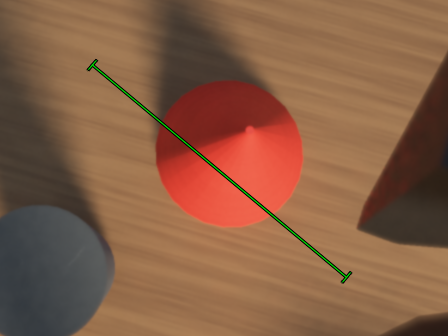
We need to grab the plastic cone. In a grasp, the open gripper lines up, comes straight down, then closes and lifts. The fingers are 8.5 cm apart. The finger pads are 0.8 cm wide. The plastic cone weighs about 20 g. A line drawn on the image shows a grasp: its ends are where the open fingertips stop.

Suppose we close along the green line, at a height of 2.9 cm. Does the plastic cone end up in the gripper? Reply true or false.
false
